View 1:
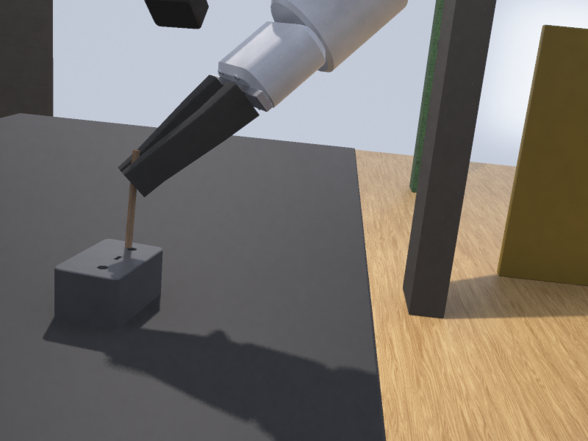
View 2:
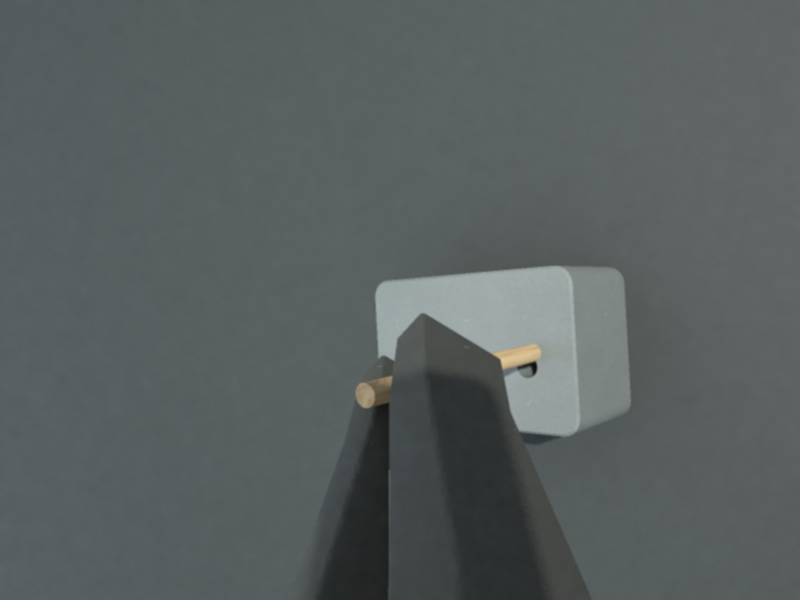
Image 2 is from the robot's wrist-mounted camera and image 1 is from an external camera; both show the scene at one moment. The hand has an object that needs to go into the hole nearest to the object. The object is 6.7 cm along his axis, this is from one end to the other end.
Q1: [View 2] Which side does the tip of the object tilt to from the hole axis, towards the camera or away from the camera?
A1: away

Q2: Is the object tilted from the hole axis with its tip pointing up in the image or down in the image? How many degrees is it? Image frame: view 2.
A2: 2 degrees up

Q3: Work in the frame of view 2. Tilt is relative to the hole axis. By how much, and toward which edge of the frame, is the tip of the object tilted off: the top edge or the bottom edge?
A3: 2° toward the top edge

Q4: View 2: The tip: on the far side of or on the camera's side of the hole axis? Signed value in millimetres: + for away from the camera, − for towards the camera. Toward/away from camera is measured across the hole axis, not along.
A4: -3

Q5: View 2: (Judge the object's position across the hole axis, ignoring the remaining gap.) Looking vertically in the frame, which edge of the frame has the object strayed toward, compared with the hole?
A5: The top edge

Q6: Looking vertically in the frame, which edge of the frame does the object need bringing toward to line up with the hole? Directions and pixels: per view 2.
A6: The bottom edge

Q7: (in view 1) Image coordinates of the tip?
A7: [128, 247]

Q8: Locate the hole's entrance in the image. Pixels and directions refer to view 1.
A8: [132, 249]

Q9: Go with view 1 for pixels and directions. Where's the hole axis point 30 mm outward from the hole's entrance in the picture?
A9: [133, 206]

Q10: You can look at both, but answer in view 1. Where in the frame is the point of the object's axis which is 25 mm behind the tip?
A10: [131, 211]

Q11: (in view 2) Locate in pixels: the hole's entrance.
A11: [527, 366]

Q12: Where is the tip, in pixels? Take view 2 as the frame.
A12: [532, 352]

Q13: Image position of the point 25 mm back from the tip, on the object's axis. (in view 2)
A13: [483, 365]

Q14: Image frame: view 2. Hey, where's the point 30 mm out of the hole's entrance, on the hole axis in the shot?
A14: [461, 379]

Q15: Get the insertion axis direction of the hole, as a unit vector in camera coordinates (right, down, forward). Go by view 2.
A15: [0.67, -0.03, 0.75]

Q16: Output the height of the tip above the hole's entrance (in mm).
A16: 0

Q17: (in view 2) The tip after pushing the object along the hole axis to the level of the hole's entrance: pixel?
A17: [533, 352]

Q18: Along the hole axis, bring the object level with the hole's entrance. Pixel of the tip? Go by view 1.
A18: [128, 247]
